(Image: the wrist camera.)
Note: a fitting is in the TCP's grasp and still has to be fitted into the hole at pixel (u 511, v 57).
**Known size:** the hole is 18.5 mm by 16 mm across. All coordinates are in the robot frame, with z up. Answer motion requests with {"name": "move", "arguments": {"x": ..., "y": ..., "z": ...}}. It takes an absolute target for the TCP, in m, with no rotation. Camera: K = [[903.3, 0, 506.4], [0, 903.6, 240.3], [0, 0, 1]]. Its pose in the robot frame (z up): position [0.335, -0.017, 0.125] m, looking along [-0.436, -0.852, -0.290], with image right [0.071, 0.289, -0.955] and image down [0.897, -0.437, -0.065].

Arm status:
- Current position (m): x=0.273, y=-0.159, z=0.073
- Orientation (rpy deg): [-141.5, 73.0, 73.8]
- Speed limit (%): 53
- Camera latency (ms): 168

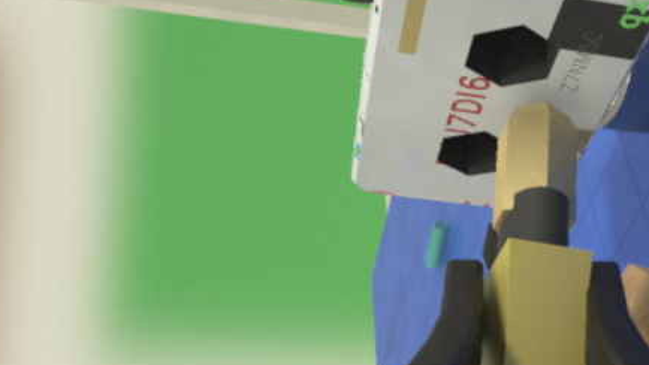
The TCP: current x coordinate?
0.273 m
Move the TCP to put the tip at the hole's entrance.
{"name": "move", "arguments": {"x": 0.269, "y": -0.146, "z": 0.082}}
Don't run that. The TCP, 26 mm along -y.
{"name": "move", "arguments": {"x": 0.273, "y": -0.185, "z": 0.073}}
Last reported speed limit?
53%
